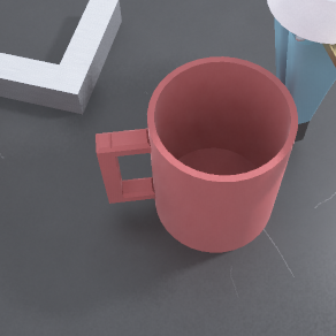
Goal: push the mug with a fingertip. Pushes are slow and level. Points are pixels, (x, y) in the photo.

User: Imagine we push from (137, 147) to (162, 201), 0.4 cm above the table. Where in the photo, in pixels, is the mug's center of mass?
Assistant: (206, 167)

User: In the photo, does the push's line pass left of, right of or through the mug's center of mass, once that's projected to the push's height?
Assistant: Left of it

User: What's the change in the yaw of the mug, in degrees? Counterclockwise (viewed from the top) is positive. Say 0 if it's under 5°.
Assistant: 29
